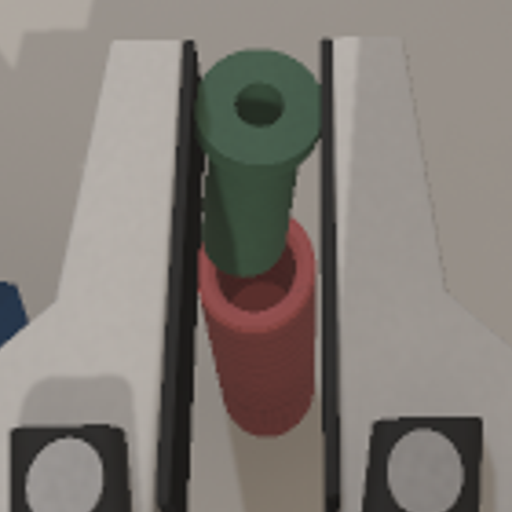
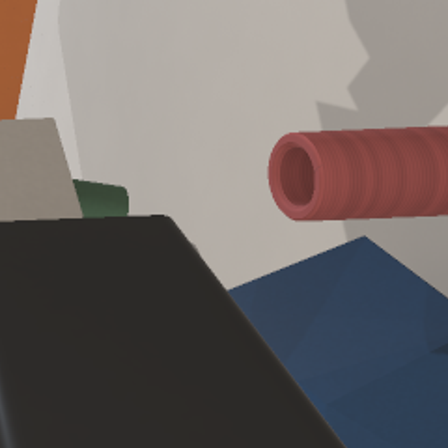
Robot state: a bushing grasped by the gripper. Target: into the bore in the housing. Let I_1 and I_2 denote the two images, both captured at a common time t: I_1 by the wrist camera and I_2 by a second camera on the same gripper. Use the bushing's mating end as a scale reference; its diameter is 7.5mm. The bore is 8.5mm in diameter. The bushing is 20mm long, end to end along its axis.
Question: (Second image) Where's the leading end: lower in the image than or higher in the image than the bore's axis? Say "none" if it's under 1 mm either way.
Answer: lower
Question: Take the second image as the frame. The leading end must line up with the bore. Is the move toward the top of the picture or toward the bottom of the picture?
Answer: up
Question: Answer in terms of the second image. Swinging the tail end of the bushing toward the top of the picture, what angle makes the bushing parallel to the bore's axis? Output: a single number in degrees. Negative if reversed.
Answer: -11
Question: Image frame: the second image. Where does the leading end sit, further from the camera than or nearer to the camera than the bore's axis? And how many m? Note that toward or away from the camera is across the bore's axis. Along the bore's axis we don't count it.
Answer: nearer, 0.003 m
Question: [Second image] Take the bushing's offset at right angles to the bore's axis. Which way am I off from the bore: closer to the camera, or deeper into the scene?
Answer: Closer to the camera.
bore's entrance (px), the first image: (255,266)
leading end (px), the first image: (244,234)
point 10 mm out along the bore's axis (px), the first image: (252,235)
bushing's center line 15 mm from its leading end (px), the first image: (255,140)
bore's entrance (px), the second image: (292,176)
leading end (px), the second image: (118,213)
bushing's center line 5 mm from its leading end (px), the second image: (82,207)
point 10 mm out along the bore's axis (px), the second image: (221,179)
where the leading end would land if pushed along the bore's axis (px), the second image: (306,205)
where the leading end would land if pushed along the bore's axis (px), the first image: (254,315)
